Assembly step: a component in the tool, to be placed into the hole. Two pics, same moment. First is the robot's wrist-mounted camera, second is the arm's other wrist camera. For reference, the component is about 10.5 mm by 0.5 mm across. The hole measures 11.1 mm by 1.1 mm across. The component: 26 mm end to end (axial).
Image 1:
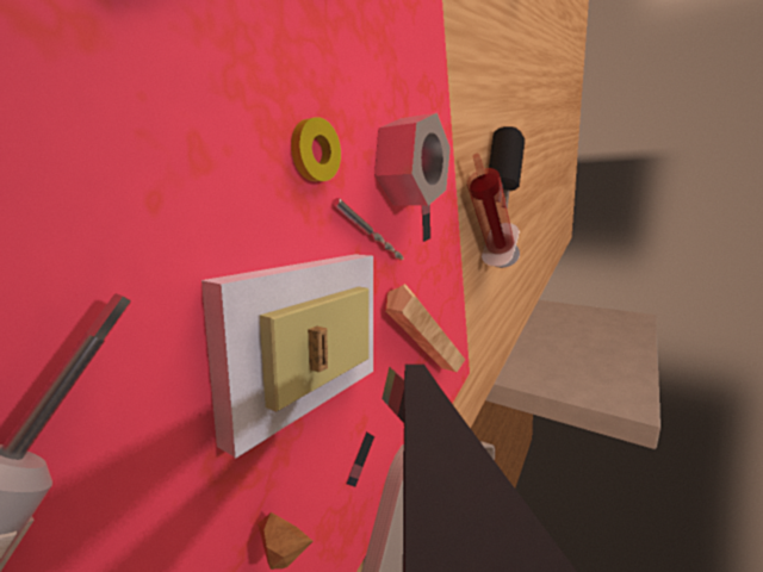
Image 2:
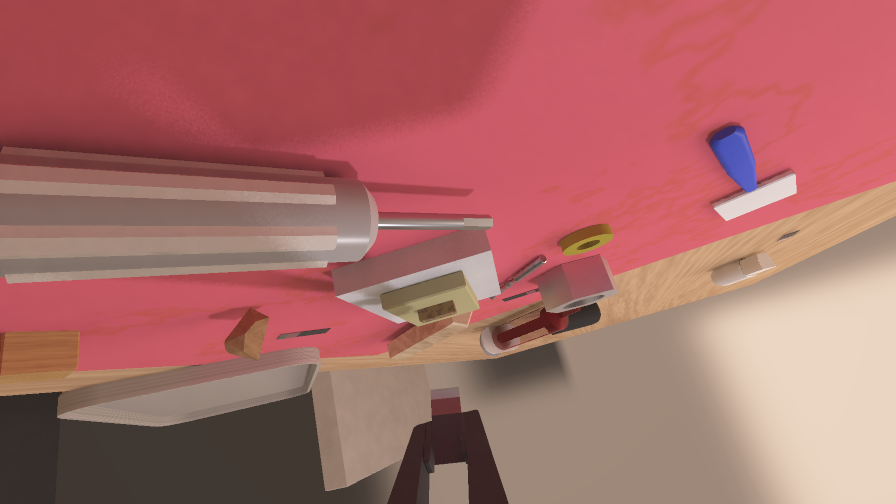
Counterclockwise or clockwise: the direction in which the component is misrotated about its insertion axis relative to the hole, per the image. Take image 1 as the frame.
clockwise
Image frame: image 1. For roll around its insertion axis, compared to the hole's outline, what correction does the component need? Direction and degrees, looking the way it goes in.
Counterclockwise 11°
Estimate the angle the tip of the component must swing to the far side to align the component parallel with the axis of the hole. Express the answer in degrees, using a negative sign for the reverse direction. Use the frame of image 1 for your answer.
-26
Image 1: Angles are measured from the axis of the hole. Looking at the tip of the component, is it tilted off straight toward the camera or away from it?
Away
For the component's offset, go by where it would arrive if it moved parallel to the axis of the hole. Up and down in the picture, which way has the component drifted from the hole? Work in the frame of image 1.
Down
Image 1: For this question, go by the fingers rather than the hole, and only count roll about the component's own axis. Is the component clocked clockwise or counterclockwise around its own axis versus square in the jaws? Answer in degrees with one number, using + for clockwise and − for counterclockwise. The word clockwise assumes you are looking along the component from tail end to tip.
12
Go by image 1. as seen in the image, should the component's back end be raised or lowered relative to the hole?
it should be raised.
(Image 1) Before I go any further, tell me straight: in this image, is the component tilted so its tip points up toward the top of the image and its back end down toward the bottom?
Yes
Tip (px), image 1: (385, 382)
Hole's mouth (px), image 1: (323, 350)
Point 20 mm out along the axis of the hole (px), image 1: (371, 364)
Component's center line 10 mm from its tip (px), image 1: (402, 399)
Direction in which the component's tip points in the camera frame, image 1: [-0.43, -0.23, 0.87]
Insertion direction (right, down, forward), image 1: [-0.83, -0.11, 0.55]
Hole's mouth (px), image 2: (438, 318)
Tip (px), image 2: (444, 388)
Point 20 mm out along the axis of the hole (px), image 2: (451, 369)
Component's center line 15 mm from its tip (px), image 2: (447, 428)
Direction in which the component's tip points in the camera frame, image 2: [-0.08, -0.66, 0.75]
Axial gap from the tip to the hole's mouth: 0.026 m
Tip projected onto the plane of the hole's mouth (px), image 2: (428, 320)
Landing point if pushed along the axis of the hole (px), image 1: (321, 363)
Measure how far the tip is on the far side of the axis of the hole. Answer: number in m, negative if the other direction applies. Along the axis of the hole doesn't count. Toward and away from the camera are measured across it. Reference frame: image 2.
-0.001
